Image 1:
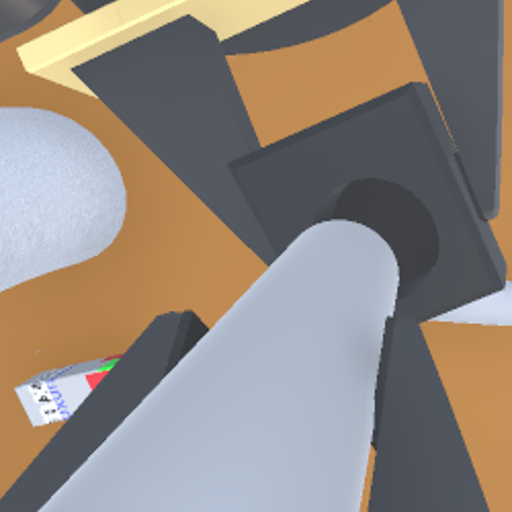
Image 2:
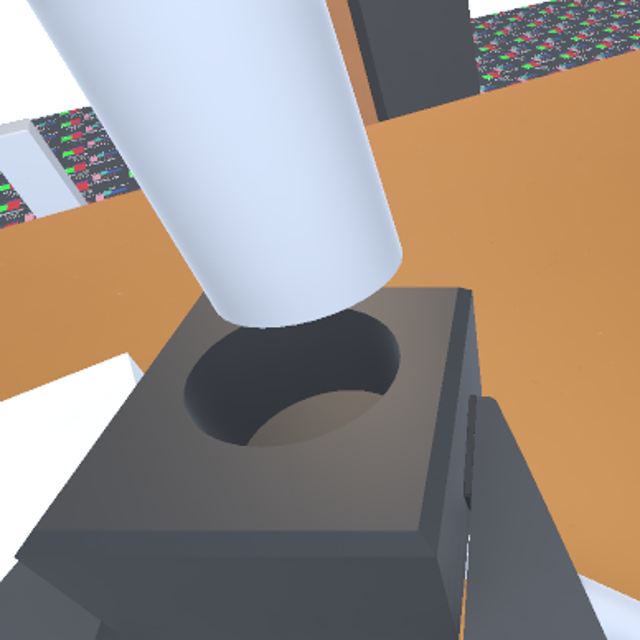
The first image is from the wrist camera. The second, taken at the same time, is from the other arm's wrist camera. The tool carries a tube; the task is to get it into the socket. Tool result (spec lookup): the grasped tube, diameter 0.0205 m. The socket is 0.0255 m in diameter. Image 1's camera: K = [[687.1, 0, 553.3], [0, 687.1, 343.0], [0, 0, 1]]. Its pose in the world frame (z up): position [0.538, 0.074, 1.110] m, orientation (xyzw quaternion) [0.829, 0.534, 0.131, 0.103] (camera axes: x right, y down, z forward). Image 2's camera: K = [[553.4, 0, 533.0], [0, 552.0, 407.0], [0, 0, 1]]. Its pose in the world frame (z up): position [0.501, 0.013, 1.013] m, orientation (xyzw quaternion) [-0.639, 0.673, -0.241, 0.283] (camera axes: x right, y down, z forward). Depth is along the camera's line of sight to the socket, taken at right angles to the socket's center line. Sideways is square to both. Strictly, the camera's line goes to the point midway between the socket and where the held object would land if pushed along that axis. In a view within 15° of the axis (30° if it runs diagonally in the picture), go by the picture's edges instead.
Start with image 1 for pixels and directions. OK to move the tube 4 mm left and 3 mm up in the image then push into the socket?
Not yet. That move goes the wrong way. Swing the tube's back end 7 degrees left, pivoting on its tip. Move the tube 4 mm right and 3 mm up in the image. Then guide it straight in.
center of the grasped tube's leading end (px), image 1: [342, 274]
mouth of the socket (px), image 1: [375, 242]
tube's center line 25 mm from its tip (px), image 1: [323, 314]
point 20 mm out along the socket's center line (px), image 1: [352, 265]
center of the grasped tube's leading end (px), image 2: [310, 272]
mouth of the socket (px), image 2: [295, 367]
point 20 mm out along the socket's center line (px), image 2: [232, 215]
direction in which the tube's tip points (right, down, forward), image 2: [0.12, 0.72, 0.69]
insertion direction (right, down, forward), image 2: [0.00, 0.69, 0.72]
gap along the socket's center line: 12 mm
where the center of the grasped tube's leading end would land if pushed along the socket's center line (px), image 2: [339, 358]
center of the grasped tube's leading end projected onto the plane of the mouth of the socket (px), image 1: [357, 259]
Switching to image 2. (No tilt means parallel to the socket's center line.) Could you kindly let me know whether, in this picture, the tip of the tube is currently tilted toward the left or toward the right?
The tip is tilted toward the right.
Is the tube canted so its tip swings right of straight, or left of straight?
Right
